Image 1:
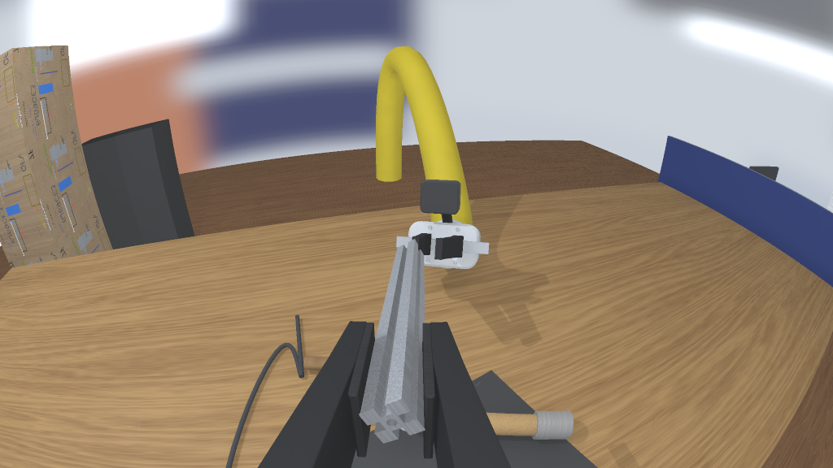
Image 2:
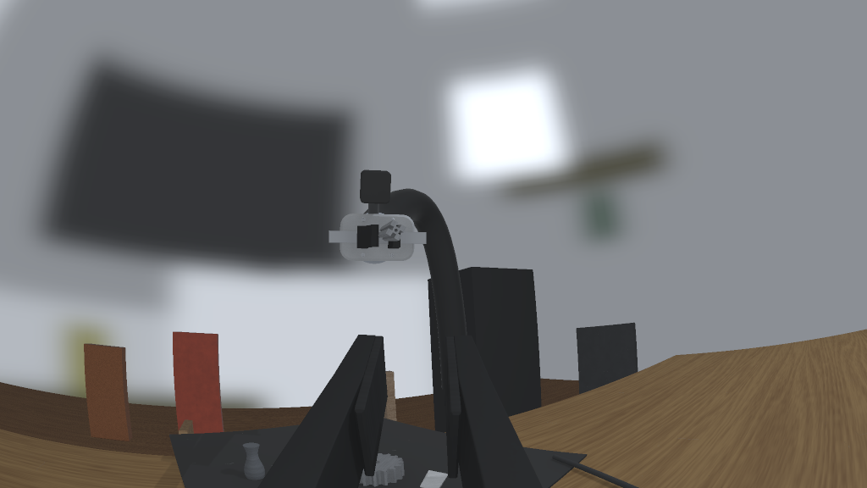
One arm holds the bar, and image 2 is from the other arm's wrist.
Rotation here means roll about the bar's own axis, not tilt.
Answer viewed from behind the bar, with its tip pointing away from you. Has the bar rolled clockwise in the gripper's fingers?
no
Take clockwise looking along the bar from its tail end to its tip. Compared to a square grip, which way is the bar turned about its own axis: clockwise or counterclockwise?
counterclockwise
